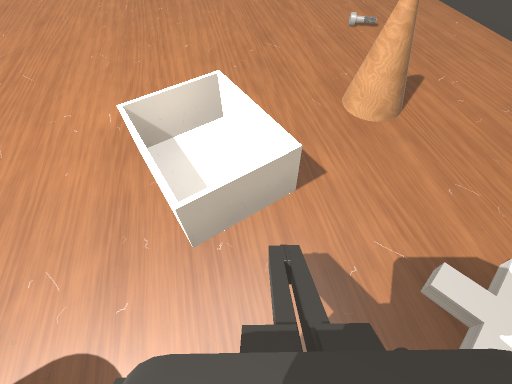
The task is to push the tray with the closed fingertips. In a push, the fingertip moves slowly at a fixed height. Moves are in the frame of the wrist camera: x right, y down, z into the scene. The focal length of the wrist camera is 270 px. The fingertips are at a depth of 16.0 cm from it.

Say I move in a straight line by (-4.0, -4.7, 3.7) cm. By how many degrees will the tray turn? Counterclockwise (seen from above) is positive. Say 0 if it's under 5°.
0

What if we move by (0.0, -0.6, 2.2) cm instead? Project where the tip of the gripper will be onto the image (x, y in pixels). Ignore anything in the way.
(280, 238)
